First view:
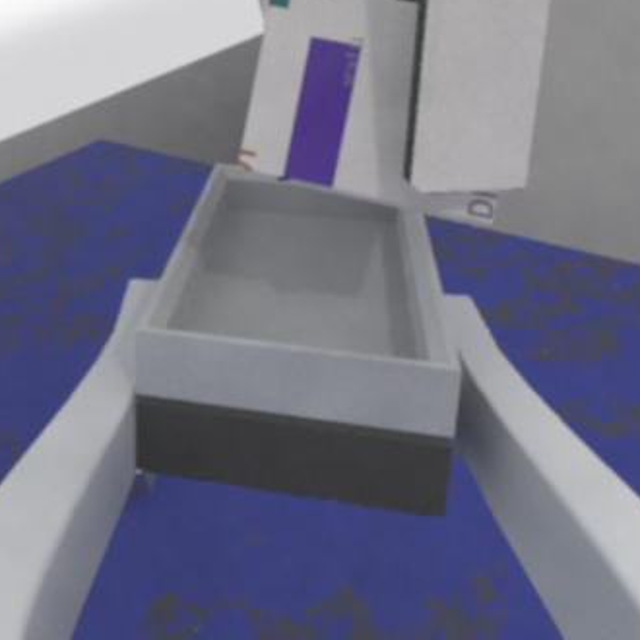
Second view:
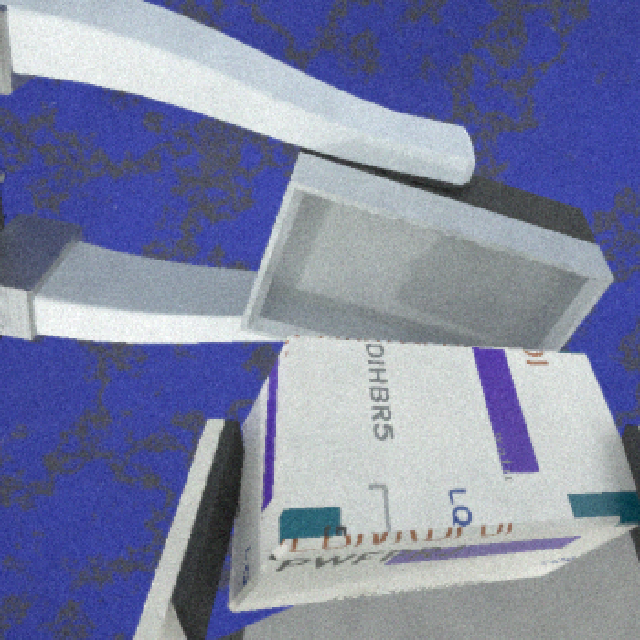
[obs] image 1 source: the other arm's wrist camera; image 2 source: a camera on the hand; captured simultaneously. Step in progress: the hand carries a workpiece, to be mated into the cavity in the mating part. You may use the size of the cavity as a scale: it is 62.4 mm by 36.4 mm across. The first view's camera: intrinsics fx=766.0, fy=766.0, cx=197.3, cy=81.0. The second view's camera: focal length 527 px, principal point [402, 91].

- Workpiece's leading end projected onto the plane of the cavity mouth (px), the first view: [349, 239]
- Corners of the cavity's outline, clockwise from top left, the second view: [302, 199], [592, 285], [514, 390], [256, 324]

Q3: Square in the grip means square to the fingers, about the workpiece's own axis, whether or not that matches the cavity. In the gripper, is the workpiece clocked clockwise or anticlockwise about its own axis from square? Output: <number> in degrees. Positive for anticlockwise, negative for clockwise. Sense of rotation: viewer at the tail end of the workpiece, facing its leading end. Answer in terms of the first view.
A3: -22
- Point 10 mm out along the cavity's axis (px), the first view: [308, 185]

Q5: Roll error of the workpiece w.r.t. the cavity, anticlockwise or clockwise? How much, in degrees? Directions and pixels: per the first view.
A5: Clockwise, 1 degree
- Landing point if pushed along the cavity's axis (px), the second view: [414, 330]
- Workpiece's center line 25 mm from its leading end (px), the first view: [383, 27]
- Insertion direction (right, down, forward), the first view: [-0.02, 0.97, 0.24]
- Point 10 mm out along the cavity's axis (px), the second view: [421, 346]

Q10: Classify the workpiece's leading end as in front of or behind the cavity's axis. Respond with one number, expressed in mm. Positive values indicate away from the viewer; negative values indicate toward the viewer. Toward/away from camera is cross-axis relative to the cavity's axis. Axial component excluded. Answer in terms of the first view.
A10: 2
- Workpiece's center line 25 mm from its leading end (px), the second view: [441, 548]
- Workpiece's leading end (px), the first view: [354, 170]

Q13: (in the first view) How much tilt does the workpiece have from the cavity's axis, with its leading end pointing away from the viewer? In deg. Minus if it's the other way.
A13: -12

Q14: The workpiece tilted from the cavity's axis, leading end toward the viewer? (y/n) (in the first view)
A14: Yes
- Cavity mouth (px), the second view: [420, 305]
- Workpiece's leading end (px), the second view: [415, 385]
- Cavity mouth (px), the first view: [305, 239]

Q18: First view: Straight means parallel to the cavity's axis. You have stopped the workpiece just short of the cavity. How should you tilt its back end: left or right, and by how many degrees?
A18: Left, 8°

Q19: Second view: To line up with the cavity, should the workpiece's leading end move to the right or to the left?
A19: Right

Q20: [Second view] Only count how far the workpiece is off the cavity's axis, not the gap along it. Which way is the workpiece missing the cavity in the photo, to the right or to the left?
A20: It's missing it to the left.
